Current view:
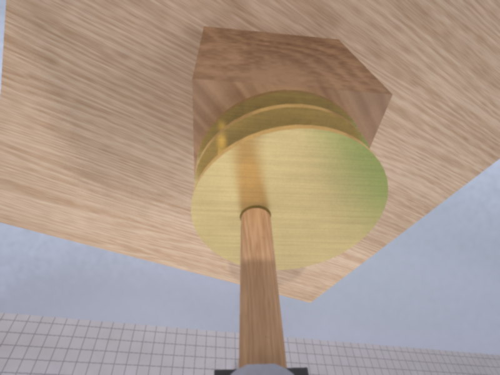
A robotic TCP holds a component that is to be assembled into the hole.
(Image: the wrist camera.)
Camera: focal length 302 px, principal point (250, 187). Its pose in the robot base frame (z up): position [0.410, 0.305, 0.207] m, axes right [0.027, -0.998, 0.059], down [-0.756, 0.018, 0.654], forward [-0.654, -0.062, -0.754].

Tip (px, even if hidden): (255, 217)
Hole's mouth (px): (255, 216)
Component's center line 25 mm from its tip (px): (257, 263)
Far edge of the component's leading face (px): (256, 226)
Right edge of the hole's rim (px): (271, 214)
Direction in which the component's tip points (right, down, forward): [-0.02, -0.57, 0.82]
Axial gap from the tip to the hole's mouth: 0.8 mm
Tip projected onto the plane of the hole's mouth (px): (255, 216)
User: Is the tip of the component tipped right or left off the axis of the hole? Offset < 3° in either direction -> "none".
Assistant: none
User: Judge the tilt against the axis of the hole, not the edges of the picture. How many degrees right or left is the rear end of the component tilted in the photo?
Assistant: 2° left.
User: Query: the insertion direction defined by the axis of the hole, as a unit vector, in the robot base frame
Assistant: [0.00, 0.00, -1.00]
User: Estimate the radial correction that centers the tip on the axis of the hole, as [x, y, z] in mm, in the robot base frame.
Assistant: [0.1, 0.0, 0.0]
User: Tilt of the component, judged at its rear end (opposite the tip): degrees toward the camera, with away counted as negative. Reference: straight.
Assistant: 6°
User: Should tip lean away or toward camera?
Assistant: toward
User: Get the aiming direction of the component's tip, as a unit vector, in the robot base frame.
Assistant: [-0.11, -0.05, -0.99]
